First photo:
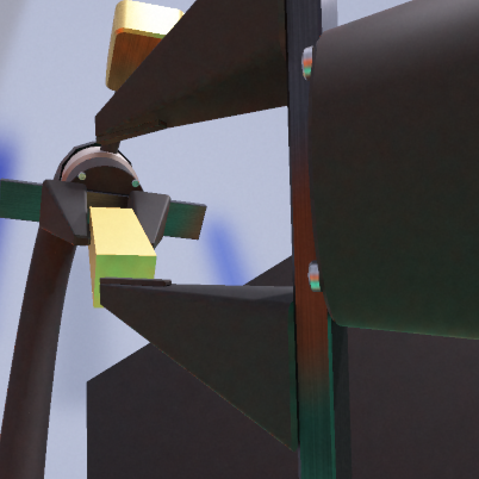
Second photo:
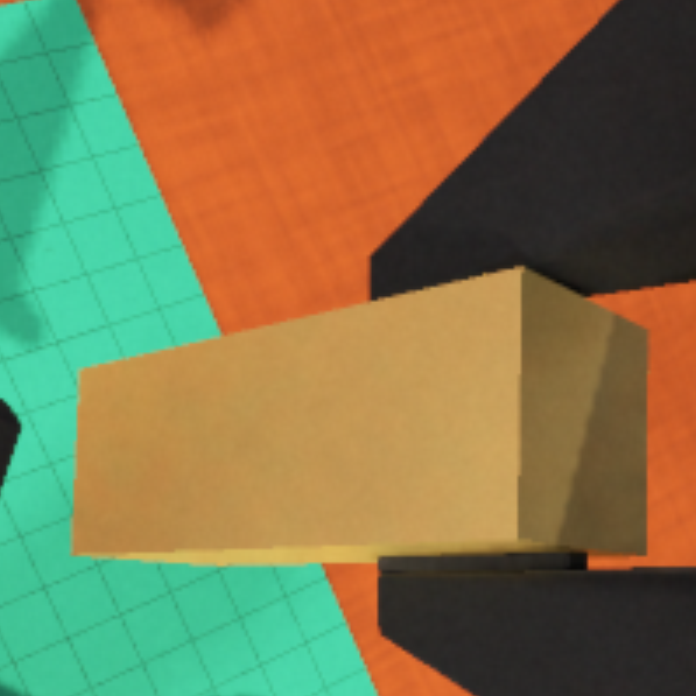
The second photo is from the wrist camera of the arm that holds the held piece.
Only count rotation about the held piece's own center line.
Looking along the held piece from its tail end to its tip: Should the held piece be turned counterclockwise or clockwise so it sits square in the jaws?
Counterclockwise
